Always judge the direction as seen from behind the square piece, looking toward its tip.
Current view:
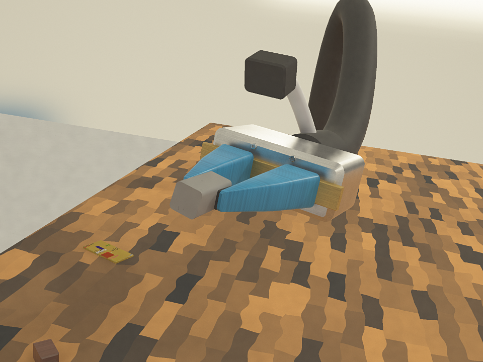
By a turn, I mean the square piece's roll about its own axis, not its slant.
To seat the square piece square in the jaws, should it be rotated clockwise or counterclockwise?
clockwise
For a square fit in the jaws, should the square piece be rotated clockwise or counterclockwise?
clockwise
